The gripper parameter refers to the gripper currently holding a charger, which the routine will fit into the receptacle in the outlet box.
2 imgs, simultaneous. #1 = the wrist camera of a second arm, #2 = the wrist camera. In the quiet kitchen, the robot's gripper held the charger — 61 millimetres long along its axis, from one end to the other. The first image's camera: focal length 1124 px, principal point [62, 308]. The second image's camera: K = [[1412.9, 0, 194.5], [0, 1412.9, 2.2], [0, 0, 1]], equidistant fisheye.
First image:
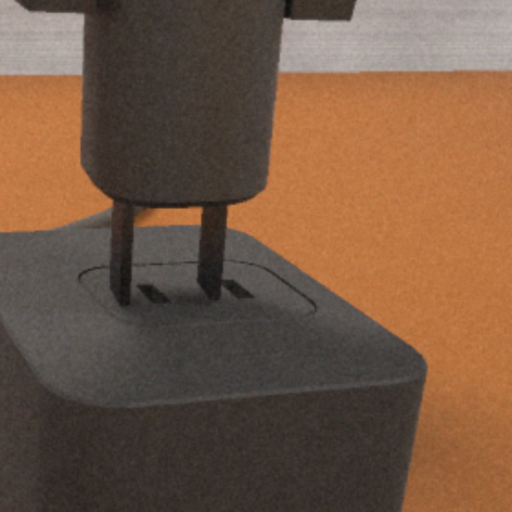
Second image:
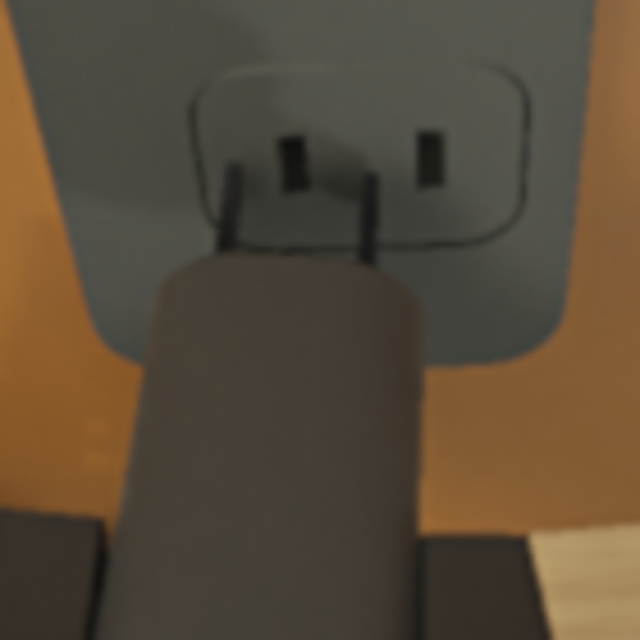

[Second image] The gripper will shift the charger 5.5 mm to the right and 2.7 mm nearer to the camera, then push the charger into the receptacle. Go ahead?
Not yet. Swing the charger's back end 2.6 deg to the right and 2.7 deg nearer to the camera, pivoting on its tip. Twist it 6.2 deg anticlockwise, as seen from its back end. Then make that move, and push it straight in.
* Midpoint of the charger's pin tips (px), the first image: [164, 295]
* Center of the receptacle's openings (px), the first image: [194, 291]
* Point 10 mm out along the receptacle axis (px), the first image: [201, 223]
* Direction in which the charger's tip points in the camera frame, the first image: [-0.02, 0.91, 0.41]
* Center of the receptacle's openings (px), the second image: [362, 162]
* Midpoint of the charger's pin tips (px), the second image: [302, 186]
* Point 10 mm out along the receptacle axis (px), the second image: [362, 244]
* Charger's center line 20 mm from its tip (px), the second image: [285, 364]
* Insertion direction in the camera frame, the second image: [0.08, -0.63, 0.77]
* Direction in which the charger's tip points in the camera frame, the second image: [0.12, -0.66, 0.74]
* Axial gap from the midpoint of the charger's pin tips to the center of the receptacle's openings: 0.6 mm
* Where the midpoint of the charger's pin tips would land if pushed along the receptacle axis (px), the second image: [302, 182]
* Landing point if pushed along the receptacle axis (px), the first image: [163, 299]
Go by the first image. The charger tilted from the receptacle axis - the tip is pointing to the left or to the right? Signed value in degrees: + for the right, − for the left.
+1.4
